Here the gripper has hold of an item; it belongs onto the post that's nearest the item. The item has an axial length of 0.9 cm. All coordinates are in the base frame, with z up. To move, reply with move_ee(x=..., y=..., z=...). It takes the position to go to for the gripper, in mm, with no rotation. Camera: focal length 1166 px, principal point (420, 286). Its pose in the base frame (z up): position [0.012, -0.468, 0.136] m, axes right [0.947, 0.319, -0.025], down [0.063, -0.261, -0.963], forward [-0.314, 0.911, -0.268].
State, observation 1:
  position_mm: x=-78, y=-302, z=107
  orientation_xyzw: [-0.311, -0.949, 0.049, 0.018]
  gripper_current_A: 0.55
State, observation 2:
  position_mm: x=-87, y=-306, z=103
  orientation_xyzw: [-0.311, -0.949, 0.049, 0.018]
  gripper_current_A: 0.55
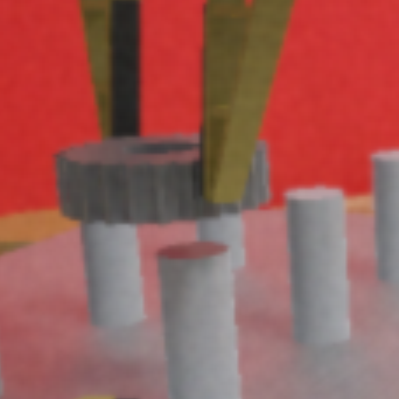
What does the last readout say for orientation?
[-0.311, -0.949, 0.049, 0.018]
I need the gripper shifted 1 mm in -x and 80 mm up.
move_ee(x=-88, y=-306, z=183)
